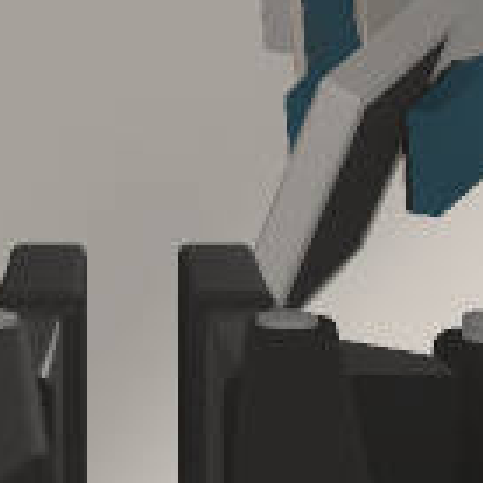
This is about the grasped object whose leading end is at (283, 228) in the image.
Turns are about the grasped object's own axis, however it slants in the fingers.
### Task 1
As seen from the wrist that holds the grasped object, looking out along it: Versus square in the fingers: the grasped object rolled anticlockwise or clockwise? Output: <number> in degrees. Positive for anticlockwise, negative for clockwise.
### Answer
24.6
